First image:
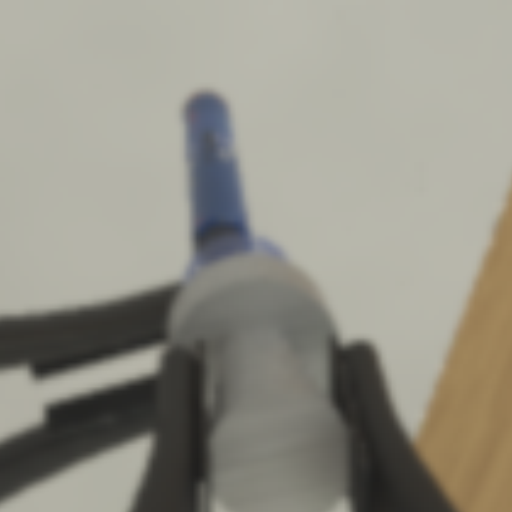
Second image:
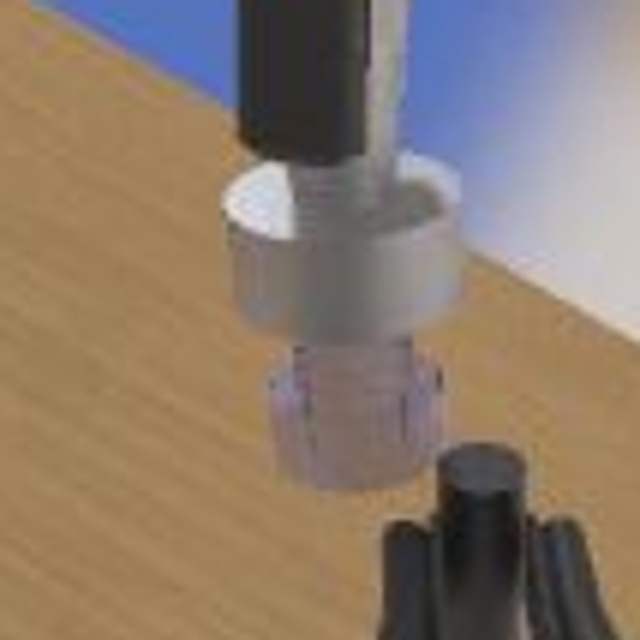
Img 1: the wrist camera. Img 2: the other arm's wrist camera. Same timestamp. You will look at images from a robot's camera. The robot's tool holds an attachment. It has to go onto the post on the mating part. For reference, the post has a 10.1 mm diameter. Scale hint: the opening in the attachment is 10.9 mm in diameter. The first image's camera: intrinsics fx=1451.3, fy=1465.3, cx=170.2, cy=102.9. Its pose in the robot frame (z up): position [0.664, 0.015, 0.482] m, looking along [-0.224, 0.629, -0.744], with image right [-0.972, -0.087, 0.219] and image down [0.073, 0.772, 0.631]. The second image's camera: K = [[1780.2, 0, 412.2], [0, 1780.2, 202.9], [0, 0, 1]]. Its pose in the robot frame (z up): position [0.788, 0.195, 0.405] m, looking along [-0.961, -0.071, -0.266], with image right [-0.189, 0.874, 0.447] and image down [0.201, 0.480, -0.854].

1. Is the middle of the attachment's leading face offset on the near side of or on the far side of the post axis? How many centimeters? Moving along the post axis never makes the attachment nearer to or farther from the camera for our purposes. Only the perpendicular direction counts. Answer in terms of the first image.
near side, 1.4 cm
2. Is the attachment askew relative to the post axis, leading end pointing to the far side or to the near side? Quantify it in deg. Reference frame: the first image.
far side, 2°
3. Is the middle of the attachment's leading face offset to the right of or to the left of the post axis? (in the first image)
right
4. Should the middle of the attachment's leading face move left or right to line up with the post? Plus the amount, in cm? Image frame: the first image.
left, 0.2 cm
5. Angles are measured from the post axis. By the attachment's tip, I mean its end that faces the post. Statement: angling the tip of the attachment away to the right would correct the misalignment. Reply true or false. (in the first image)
true
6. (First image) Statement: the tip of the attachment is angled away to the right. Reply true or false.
false
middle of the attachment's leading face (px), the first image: [239, 288]
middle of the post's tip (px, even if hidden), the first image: [236, 365]
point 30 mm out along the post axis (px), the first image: [247, 452]
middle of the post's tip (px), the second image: [481, 467]
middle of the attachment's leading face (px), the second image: [360, 447]
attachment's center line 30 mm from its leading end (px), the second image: [344, 203]
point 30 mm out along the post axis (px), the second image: [484, 224]
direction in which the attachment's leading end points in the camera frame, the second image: [0.05, 0.92, 0.39]
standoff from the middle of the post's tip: 0.1 cm
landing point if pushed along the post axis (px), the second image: [360, 452]
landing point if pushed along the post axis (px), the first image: [239, 287]
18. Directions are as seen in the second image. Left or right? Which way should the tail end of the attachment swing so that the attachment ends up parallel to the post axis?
right
